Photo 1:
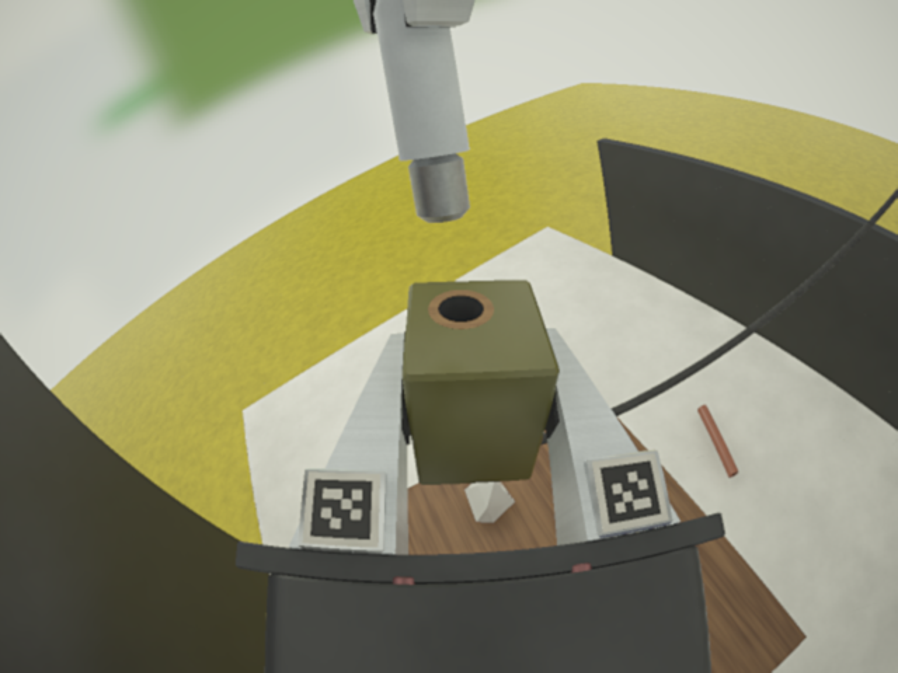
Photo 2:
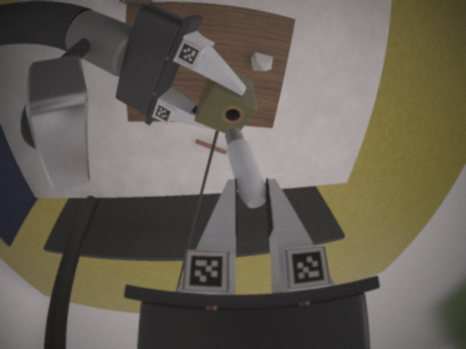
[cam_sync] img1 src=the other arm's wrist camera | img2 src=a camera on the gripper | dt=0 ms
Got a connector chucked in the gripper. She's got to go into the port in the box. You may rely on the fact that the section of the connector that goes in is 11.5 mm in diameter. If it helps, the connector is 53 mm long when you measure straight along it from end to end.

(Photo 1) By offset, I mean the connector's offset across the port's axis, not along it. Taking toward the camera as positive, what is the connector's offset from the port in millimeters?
2.1 mm

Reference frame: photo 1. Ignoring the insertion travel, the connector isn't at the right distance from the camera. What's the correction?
Move it farther from the camera.

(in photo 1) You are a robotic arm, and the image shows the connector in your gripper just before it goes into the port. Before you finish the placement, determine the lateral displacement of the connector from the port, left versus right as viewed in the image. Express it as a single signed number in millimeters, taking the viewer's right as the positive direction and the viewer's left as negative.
-3.5 mm

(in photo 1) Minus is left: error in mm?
-3.5 mm

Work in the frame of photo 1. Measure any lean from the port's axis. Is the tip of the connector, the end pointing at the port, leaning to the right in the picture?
Yes

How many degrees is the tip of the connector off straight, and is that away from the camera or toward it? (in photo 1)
11°, toward the camera

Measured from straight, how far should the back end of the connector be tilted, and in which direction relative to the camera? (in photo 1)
11°, toward the camera
